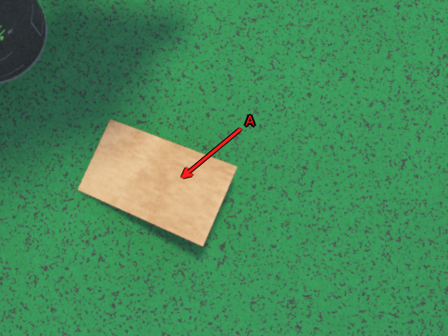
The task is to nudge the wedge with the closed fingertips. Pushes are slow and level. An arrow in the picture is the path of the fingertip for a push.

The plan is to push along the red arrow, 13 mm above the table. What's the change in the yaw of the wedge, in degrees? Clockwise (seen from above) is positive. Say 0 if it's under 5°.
0
